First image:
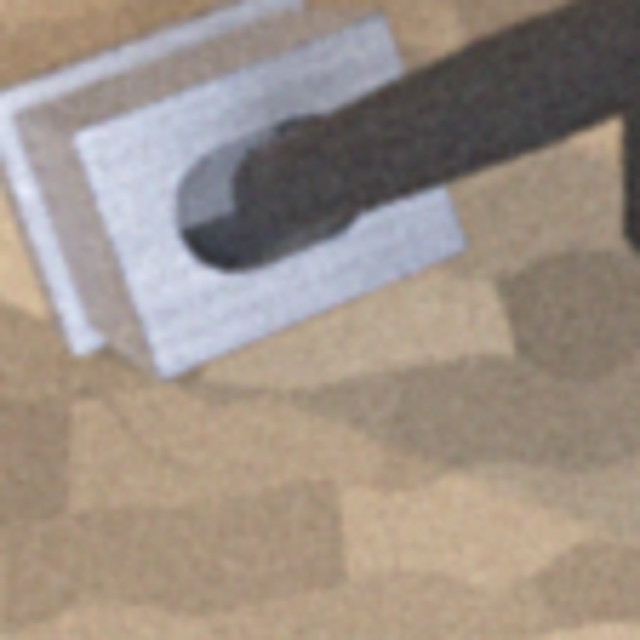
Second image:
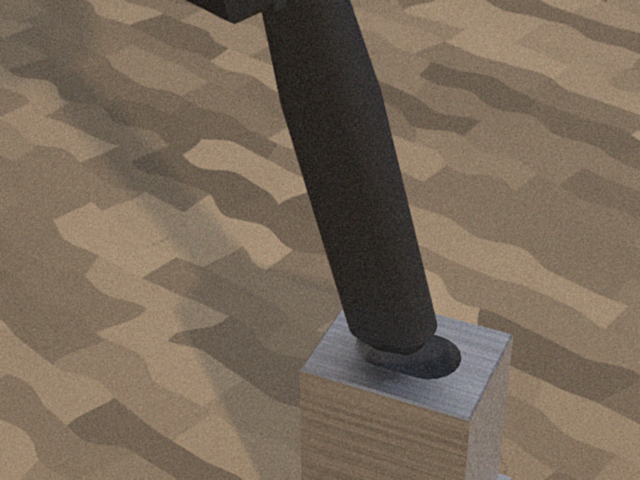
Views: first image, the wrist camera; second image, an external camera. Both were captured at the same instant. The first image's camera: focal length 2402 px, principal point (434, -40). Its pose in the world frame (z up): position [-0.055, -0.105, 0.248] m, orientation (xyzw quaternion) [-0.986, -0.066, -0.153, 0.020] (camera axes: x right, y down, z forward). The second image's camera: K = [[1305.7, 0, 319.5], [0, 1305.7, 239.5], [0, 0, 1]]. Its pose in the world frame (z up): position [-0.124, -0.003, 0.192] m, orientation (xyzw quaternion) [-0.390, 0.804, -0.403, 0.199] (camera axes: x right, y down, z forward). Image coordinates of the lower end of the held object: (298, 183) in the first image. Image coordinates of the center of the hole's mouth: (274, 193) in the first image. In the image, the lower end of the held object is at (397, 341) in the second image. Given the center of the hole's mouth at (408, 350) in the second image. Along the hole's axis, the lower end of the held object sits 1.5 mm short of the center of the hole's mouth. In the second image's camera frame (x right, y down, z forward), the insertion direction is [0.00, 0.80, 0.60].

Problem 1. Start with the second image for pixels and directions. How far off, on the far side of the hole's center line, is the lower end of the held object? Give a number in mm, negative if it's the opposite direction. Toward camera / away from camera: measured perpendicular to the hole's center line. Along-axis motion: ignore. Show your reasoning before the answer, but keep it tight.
The second image: leading end at (397, 341), hole at (408, 350)
The first image: leading end at (298, 183), hole at (274, 193)
Let g be the gap along the axis, d the offset away from the second image's camera, and s the offset to the right in the second image
s ≈ -1.9 mm
In the second image it looks 1.4 mm out along the axis: 0.75 g + 0.66 d = 1.4
In the first image it looks 1.7 mm out along the axis: 0.25 g + 0.82 d - 0.52 s = 1.7
Solving: g = 1.5 mm, d = 0.4 mm
=> 0.4

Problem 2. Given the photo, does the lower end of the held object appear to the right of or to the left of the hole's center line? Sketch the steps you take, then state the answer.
Leading end at (397, 341), hole at (408, 350)
Gap along the axis ≈ 1.5 mm
Pushed straight in, it lands at (396, 348)
Its miss has a component of 11.3 px left
Scale that way ≈ 6.03 px/mm
Offset = 11.3 / 6.03 = 1.9 mm
=> left

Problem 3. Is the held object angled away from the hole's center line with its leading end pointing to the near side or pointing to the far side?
far side

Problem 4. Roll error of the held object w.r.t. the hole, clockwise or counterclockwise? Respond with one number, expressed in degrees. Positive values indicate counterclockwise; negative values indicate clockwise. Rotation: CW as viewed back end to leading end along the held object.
-1

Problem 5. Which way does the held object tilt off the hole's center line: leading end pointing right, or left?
right

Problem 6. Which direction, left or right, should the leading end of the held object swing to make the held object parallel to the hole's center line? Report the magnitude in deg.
12 deg left
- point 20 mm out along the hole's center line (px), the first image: (337, 212)
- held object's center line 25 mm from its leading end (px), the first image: (412, 135)
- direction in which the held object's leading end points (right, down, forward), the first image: [-0.39, 0.23, 0.89]
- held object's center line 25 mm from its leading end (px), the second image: (366, 230)
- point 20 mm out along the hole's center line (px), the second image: (412, 254)
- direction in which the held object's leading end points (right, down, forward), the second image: [0.22, 0.73, 0.64]
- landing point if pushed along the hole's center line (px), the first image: (294, 182)

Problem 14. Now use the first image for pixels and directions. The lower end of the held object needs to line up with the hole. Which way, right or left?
left

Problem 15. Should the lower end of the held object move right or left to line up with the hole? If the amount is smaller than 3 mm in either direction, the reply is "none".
none
